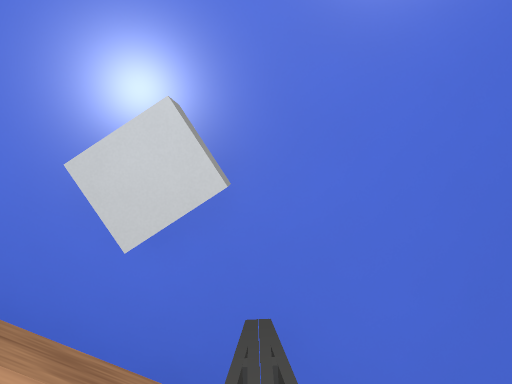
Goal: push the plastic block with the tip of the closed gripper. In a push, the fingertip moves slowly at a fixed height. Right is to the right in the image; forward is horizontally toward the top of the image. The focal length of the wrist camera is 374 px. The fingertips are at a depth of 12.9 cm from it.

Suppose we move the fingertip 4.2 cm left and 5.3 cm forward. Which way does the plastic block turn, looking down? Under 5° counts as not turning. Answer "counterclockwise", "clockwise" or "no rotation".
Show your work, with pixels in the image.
The push goes from [258, 327] to [132, 175].
In the image, it goes mostly up.
The center of mass is at [153, 175].
The push's line passes left of the center of mass.
Pushing up, left of the center of mass, turns it clockwise.
Answer: clockwise

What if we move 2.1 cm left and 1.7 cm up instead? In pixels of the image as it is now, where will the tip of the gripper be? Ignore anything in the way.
[190, 351]
